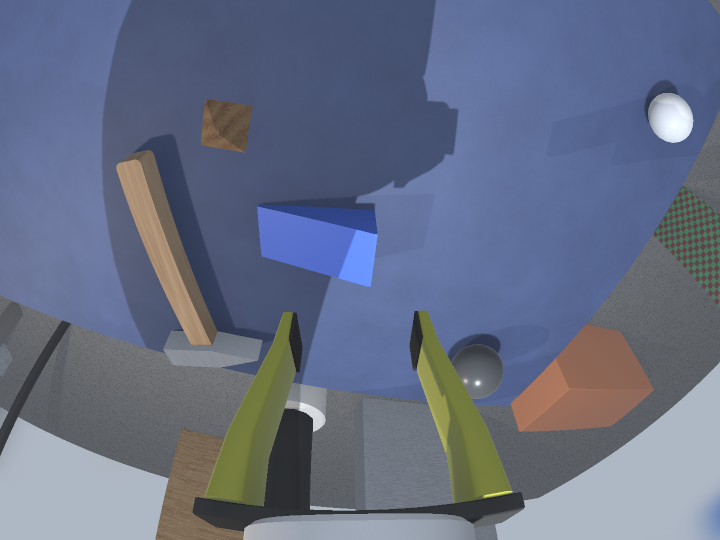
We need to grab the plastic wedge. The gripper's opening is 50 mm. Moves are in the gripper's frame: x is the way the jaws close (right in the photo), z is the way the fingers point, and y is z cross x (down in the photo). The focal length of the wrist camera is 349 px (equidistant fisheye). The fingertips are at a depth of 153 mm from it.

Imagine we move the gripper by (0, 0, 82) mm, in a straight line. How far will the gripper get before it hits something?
All the way

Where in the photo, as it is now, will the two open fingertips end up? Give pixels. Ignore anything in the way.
(314, 233) and (394, 232)
